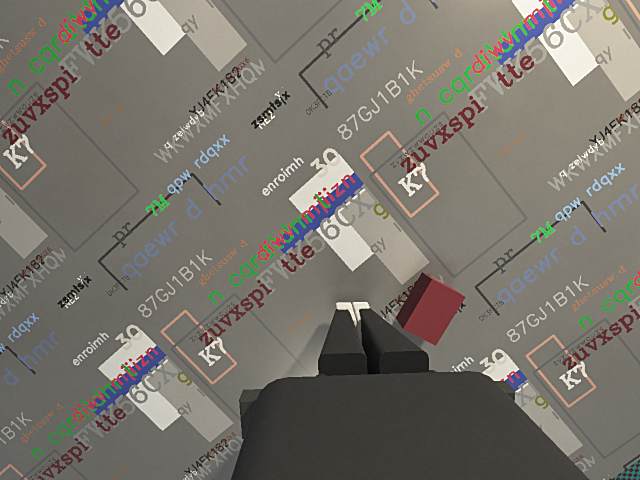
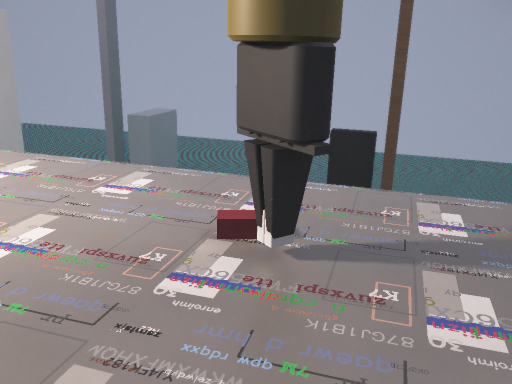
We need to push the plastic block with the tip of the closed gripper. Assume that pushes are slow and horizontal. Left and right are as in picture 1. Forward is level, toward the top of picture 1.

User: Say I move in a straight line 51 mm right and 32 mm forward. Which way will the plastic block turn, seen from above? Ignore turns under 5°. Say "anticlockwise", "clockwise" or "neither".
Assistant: clockwise

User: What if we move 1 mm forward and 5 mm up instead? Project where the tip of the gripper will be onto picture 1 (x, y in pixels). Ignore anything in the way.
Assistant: (352, 321)

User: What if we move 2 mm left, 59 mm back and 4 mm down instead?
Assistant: (347, 412)

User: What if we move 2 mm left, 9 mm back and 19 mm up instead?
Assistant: (352, 351)
